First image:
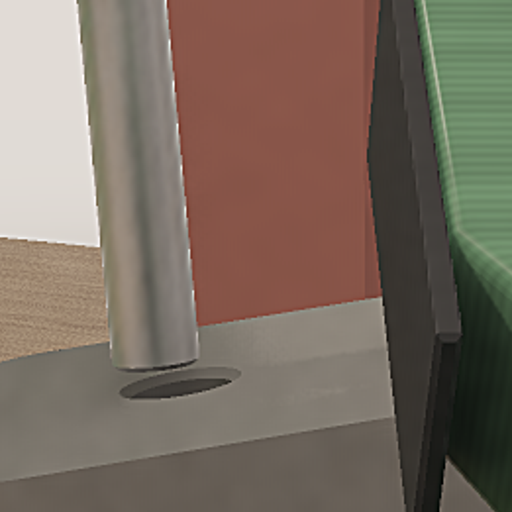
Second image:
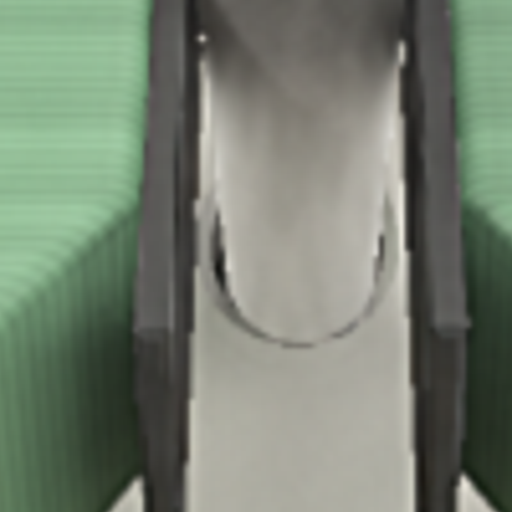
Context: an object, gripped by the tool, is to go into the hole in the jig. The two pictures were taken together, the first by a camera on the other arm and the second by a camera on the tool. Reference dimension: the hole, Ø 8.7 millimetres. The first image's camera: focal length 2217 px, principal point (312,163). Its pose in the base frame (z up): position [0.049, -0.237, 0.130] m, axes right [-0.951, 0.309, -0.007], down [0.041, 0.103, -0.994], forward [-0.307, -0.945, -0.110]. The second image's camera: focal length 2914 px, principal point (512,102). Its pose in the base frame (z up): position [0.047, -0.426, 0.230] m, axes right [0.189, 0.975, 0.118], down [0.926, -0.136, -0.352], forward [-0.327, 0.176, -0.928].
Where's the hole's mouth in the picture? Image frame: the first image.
(180,382)

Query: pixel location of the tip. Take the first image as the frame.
(156,365)

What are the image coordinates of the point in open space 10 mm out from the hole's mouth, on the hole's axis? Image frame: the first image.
(161,265)

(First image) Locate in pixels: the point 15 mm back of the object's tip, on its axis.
(139,185)

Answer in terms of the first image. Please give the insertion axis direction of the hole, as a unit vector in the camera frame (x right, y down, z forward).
[0.15, 0.98, 0.12]

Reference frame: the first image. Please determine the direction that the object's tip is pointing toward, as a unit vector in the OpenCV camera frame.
[0.09, 0.99, 0.07]

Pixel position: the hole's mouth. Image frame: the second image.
(297,243)

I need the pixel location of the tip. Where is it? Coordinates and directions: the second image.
(301,271)

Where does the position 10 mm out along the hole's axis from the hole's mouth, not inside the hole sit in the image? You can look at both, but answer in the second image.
(305,207)

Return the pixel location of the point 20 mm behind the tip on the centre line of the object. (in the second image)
(301,166)

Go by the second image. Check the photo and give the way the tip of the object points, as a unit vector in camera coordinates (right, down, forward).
[-0.07, 0.28, 0.96]

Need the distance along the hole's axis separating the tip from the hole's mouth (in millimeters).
2 mm

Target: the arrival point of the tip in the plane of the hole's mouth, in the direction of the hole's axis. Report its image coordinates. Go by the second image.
(299,277)

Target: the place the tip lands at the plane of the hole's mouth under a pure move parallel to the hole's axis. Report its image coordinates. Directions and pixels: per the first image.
(159,386)

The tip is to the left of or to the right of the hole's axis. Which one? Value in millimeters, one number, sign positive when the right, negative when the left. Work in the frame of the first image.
-2

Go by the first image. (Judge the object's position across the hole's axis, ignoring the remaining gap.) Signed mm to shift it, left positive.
-2 mm

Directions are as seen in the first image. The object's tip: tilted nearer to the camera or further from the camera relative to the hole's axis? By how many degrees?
Nearer, 2°

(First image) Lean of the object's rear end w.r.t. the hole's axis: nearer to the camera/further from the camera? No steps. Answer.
Further

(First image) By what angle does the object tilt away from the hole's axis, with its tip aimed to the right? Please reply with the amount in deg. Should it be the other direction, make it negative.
-4

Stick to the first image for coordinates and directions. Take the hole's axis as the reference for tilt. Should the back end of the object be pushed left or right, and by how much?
Left, 4°

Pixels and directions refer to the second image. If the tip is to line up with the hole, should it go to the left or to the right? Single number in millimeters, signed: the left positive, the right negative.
0
